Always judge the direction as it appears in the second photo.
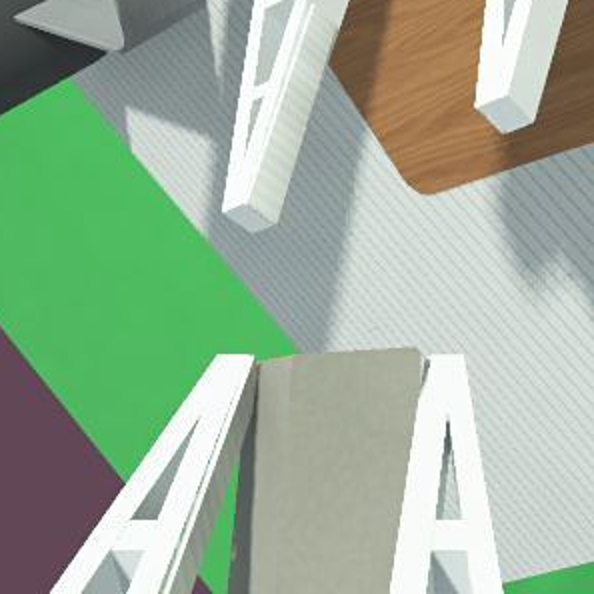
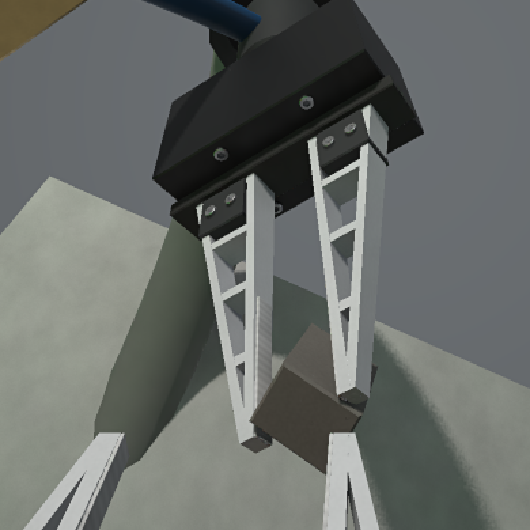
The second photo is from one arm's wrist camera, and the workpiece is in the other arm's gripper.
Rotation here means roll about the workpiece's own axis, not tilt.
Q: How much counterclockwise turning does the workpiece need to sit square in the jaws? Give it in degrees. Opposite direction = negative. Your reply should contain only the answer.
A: -30.0
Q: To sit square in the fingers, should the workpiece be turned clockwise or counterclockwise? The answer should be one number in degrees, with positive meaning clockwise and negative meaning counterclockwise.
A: +30.0
